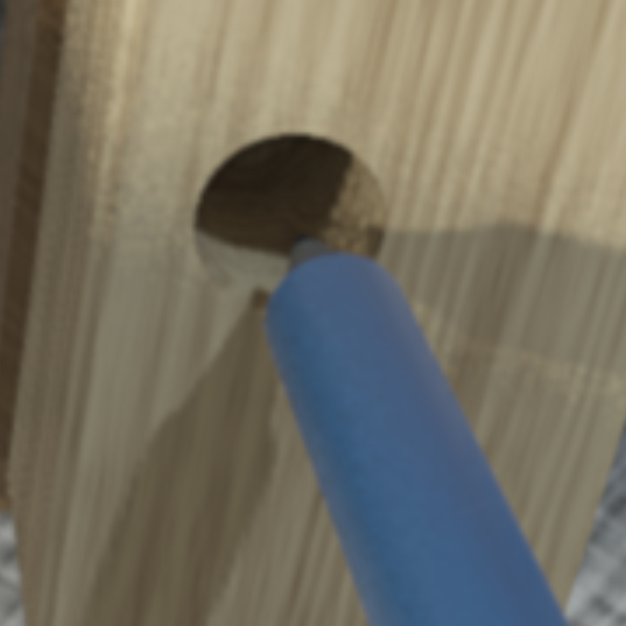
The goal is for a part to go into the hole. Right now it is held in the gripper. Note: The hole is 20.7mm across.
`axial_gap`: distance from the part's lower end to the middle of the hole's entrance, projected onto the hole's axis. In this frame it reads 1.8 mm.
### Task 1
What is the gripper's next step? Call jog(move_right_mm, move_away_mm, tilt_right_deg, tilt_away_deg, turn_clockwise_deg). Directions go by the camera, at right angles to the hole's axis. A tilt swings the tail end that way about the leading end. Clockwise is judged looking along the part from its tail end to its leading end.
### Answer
jog(-0.4, -1.2, 0, 0, 0)
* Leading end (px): (302, 239)
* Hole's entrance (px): (291, 224)
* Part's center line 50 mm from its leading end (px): (408, 487)
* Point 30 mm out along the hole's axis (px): (347, 358)
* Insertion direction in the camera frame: [-0.30, -0.56, 0.78]
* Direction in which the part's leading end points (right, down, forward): [-0.30, -0.55, 0.78]
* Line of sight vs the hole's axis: 26.4 degrees
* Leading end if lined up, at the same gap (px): (294, 231)
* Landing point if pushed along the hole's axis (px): (299, 232)
